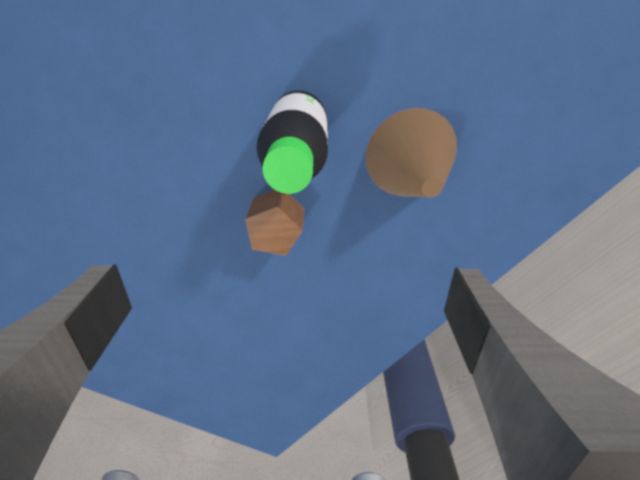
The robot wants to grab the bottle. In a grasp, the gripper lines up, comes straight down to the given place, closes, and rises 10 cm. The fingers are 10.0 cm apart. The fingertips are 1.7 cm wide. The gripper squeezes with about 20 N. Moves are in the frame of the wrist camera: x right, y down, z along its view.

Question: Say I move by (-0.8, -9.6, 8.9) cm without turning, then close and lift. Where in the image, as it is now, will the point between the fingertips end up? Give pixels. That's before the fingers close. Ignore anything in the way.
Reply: (288, 95)

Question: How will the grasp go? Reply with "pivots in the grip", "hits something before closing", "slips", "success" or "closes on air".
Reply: closes on air
